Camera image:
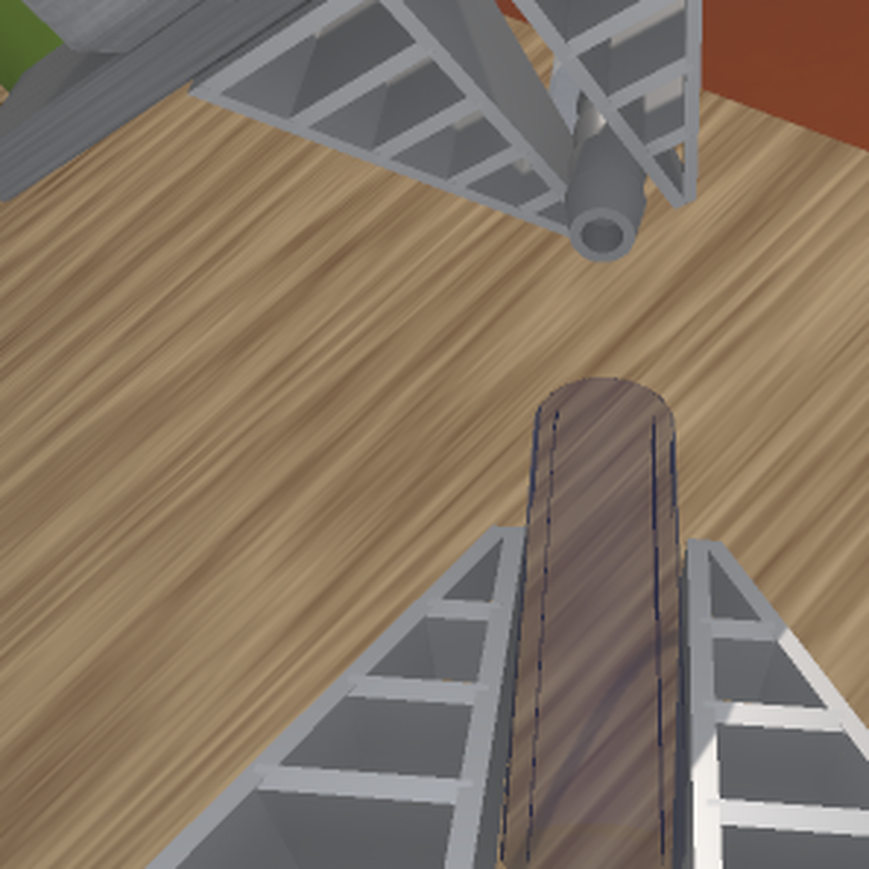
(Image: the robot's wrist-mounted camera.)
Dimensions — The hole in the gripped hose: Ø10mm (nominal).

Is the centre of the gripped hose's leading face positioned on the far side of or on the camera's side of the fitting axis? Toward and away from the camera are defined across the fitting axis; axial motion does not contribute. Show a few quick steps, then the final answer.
Leading end at (604, 426), fitting at (602, 235)
Gap along the axis ≈ 27.0 mm
Pushed straight on, it lands at (617, 252)
Its miss has a component of 15.7 px away from the camera
Scale that way ≈ 7.19 px/mm
Offset = 15.7 / 7.19 = 2.2 mm
Answer: Far side

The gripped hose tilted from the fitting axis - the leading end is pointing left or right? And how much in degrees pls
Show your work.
Leading end at (604, 426)
30 mm back along its center line: (598, 699)
If it were straight, that would be at (583, 699)
The difference has a component of 15.0 px right
At about 12.44 px/mm, that's 15.0 / 12.44 = 1.2 mm
Its rear end leans asin(1.2 / 30) = 2° that way, so its leading end points left
Answer: Left, 2°

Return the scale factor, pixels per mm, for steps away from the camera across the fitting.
7.3

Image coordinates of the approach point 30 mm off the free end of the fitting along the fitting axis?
(584, 432)

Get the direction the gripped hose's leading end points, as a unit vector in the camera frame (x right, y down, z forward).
[0.03, -0.78, 0.63]

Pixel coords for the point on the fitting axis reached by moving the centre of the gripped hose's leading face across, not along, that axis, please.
(586, 409)
